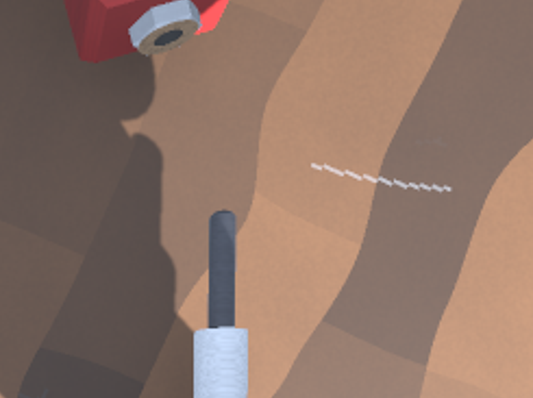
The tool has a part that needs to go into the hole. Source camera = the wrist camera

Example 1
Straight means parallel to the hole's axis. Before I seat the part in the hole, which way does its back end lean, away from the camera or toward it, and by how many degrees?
Toward the camera, by 6 degrees.
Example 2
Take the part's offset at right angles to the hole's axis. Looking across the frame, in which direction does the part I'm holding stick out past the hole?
To the right.
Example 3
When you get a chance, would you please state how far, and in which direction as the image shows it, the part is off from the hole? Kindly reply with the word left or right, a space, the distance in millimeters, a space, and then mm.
right 1.2 mm
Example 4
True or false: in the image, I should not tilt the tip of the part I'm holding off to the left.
False
